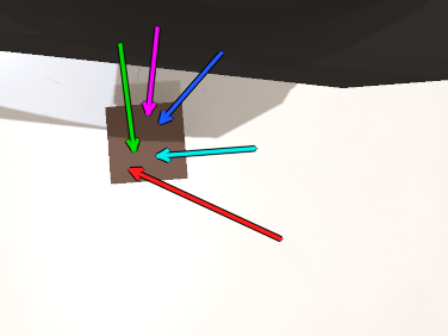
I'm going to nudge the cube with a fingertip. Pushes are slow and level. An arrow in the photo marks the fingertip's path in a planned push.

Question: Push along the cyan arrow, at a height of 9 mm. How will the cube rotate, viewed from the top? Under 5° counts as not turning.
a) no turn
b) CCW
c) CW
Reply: c
